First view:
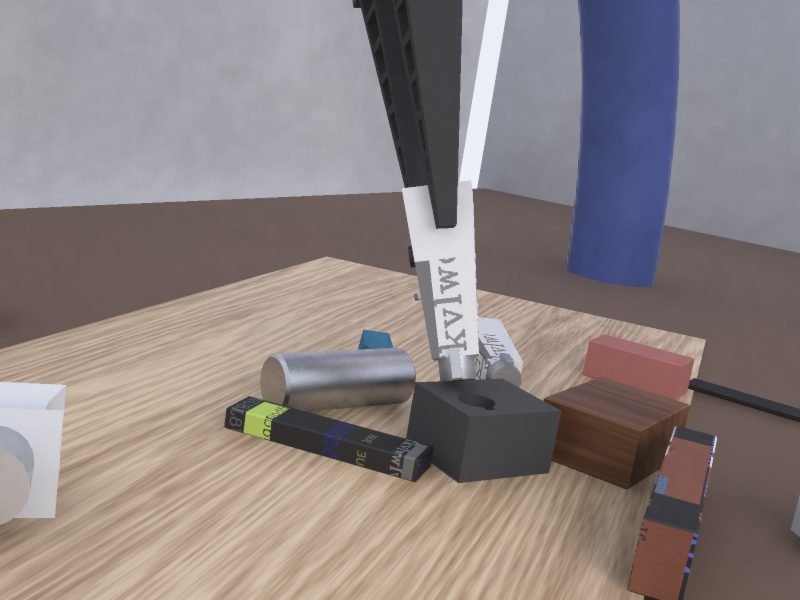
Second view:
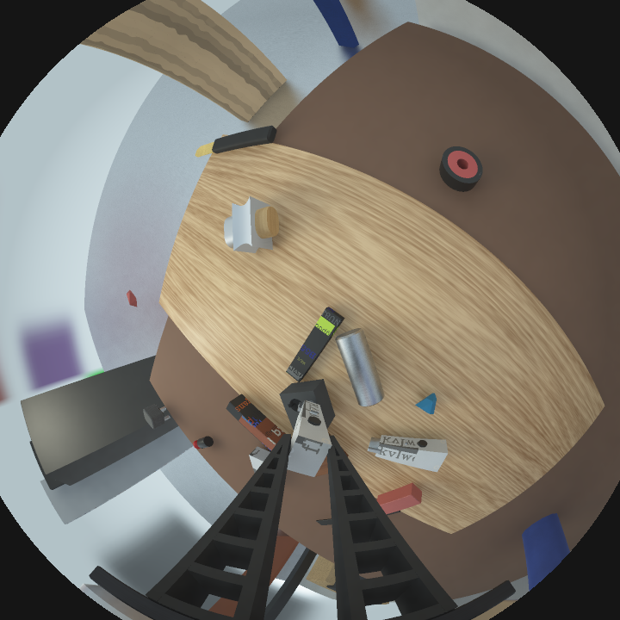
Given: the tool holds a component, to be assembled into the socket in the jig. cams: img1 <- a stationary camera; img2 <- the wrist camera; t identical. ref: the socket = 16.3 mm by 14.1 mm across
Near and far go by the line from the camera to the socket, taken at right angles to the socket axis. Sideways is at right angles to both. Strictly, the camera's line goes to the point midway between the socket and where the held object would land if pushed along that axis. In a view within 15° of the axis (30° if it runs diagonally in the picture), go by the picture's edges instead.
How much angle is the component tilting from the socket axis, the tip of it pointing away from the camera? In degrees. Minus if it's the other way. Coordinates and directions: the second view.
21
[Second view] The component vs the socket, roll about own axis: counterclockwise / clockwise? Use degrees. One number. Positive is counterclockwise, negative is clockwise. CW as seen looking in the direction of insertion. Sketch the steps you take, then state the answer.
Across its tip, its midline runs from (300, 404) to (316, 409)
Matched to the socket, that would run from (300, 409) to (317, 404)
So it's rolled about 38° clockwise
Answer: -38
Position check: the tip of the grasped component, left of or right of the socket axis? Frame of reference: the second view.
Right
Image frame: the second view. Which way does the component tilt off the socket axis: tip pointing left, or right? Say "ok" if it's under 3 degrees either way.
Left
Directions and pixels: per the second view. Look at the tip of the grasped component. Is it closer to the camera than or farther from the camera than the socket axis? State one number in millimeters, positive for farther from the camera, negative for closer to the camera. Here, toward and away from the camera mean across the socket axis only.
-10.3
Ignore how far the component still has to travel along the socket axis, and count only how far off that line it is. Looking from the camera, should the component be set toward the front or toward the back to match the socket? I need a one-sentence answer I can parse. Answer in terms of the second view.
It should be set toward the back.
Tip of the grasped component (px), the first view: (458, 380)
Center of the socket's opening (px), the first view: (476, 400)
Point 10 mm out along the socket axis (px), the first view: (481, 374)
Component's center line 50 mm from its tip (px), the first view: (444, 249)
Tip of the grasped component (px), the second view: (308, 406)
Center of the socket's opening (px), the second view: (296, 405)
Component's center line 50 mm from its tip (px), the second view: (307, 437)
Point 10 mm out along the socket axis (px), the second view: (291, 411)
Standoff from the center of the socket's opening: 2.8 mm
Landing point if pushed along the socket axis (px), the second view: (310, 405)
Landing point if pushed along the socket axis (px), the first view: (457, 387)
